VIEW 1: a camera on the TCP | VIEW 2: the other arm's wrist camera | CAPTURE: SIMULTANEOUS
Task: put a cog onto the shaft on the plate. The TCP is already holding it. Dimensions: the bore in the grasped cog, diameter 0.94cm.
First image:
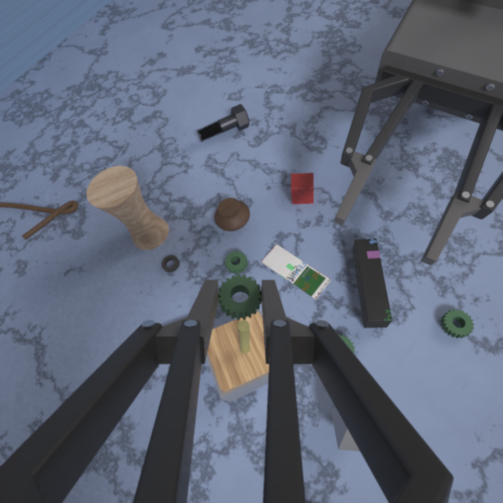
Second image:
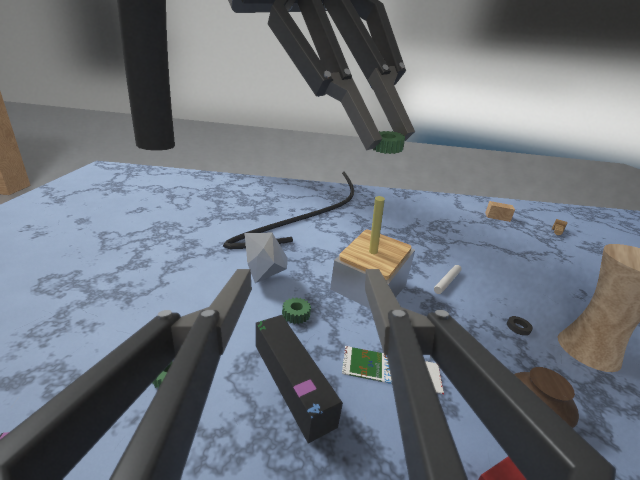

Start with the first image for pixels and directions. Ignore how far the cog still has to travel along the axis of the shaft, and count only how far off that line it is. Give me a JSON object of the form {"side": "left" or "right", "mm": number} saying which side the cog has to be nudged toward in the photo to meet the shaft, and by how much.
{"side": "right", "mm": 1.0}

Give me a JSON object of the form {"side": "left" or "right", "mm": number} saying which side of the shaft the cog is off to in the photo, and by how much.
{"side": "left", "mm": 1.0}
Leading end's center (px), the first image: (240, 300)
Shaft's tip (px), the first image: (243, 325)
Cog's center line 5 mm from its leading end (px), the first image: (240, 296)
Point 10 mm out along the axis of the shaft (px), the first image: (243, 320)
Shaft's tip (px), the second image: (379, 198)
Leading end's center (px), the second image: (387, 148)
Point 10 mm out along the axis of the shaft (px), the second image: (381, 186)
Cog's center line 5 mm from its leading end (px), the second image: (388, 140)
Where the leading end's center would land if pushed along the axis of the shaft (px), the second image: (380, 198)
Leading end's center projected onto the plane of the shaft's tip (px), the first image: (242, 325)
